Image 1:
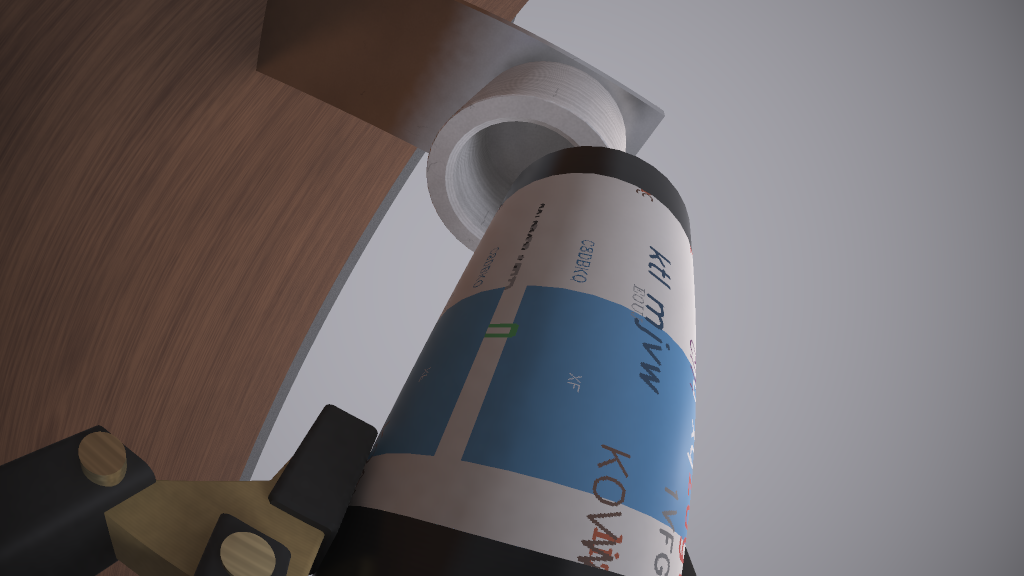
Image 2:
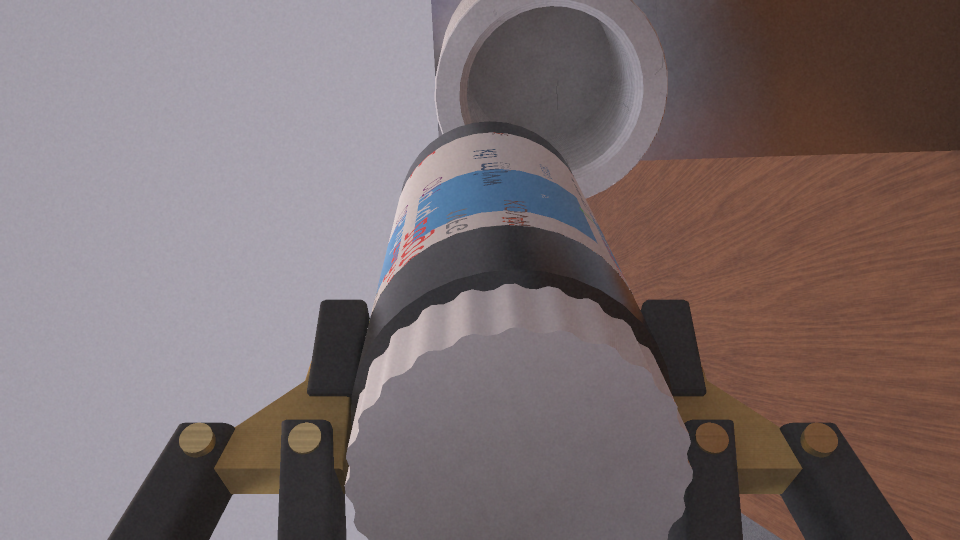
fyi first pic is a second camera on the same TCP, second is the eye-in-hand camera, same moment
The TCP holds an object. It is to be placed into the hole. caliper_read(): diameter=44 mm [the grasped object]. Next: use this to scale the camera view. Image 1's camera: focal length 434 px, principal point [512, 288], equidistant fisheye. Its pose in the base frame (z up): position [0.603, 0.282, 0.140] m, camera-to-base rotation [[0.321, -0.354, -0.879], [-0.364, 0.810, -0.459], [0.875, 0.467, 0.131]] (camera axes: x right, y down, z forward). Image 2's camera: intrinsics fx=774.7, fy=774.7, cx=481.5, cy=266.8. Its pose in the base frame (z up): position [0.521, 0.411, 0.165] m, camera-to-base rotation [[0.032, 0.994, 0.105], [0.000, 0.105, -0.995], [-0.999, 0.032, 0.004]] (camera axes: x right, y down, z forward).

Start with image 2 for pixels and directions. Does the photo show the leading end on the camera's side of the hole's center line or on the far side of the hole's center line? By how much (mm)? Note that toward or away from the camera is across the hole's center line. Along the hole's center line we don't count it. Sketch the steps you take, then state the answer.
Image 2: leading end at [489, 208], hole at [551, 95]
Image 1: leading end at [595, 228], hole at [520, 192]
Let g be the gap along the axis, d the offset away from image 2's camera, and s the offset to the right in image 2
s ≈ -21.5 mm
In image 2 it looks 18.8 mm out along the axis: 0.23 g + 0.95 d + 0.21 s = 18.8
In image 1 it looks -0.1 mm out along the axis: 0.53 g - 0.84 d + 0.09 s = -0.1
Solving: g = 30.6 mm, d = 17.1 mm
=> 17.1 mm to the far side
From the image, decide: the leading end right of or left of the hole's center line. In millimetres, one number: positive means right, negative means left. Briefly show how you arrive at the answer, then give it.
Leading end at [489, 208], hole at [551, 95]
Gap along the axis ≈ 30.3 mm
Pushed straight in, it lands at [487, 170]
Its miss has a component of 77.6 px left
Scale that way ≈ 3.62 px/mm
Offset = 77.6 / 3.62 = 21.4 mm
=> -21.4
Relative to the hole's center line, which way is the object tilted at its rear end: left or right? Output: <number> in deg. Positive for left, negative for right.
-1
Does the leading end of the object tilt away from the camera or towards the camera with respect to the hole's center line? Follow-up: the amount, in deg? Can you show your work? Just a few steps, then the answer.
Leading end at [489, 208]
50 mm back along its center line: [498, 290]
If it were straight, that would be at [494, 300]
The difference has a component of 9.2 px towards the camera
At about 4.75 px/mm, that's 9.2 / 4.75 = 1.9 mm
Its rear end leans asin(1.9 / 50) = 2° that way, so its leading end points away from the camera
=> 2° away
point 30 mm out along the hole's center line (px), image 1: [493, 248]
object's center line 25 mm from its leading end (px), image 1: [579, 303]
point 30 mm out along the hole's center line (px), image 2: [562, 123]
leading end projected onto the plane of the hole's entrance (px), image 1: [604, 172]
